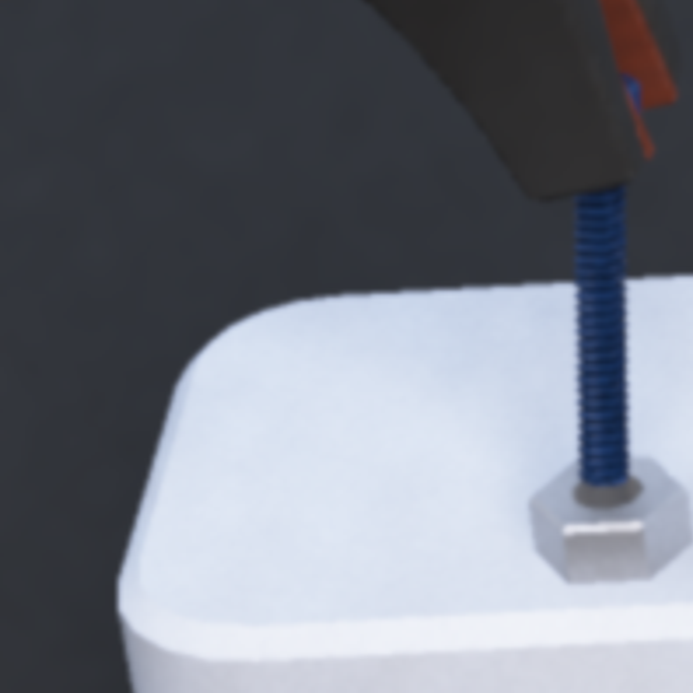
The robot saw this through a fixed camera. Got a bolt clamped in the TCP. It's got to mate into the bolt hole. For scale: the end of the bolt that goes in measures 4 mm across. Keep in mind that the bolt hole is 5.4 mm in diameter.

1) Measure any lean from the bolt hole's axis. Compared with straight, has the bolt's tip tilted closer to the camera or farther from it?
Closer to the camera.
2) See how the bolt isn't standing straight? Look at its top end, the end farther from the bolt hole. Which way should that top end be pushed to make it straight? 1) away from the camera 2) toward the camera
2
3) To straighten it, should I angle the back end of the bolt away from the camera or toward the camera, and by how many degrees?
Toward the camera, 9 degrees
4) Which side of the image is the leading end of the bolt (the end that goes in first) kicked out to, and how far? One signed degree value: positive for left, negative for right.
5°
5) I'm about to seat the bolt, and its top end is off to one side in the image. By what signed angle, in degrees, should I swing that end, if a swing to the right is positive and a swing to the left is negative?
-5°
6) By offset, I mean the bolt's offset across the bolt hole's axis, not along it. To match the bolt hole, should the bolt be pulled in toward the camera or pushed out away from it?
Pushed out
